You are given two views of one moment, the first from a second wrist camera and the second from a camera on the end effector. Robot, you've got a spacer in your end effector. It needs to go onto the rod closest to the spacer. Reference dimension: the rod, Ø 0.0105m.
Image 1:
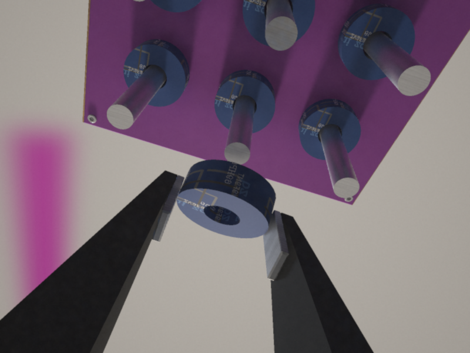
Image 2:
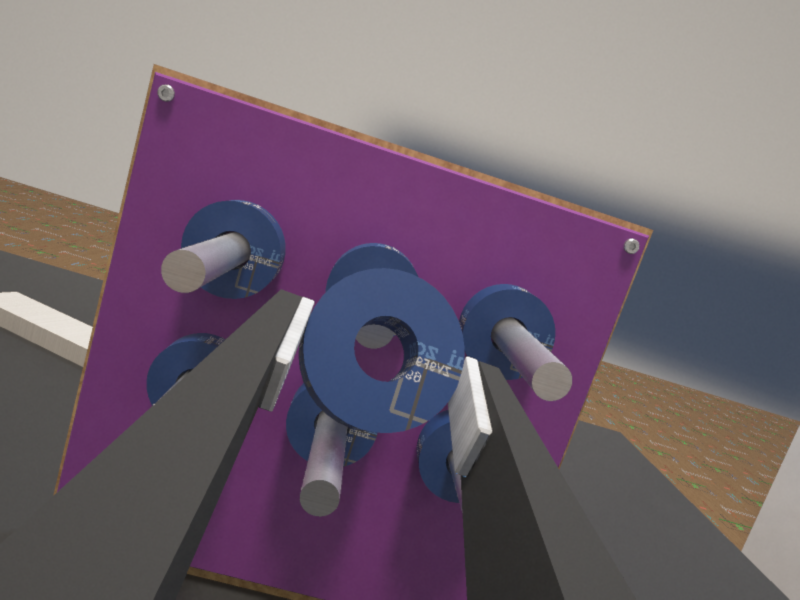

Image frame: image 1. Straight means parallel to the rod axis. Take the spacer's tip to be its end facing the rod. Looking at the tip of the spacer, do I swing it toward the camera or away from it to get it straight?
Away

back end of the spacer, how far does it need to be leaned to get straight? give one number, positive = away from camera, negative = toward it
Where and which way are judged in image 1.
-23°

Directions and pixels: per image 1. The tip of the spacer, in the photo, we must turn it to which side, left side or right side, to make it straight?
left

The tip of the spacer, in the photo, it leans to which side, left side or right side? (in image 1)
right
